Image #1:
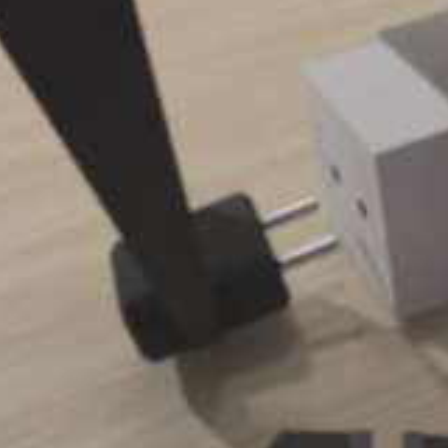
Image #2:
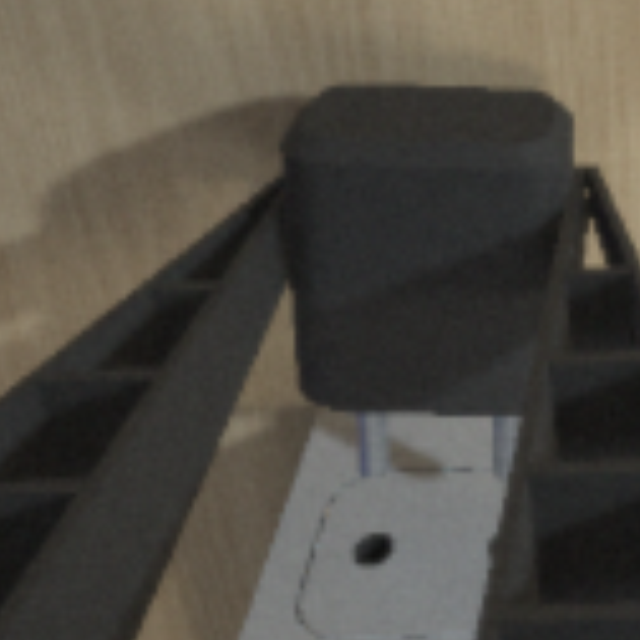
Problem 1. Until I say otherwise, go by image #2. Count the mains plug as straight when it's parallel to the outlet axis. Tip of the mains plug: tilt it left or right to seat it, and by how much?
Right by 7°

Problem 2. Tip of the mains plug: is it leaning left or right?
Left.

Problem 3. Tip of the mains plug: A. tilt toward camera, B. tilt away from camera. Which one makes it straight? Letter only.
B

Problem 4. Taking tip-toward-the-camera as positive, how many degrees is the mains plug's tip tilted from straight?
6 degrees

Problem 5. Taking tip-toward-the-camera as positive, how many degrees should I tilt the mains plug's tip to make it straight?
-6 degrees

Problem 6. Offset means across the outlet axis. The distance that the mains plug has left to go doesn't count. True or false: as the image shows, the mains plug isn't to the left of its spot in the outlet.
True

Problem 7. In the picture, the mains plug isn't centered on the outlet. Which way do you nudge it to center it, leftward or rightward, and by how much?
Leftward, 1.9 mm

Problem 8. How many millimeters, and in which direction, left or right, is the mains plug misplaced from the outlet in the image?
1.9 mm, right

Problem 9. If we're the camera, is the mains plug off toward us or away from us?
away from us

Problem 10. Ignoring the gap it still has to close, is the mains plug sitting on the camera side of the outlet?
No

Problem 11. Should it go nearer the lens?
Yes
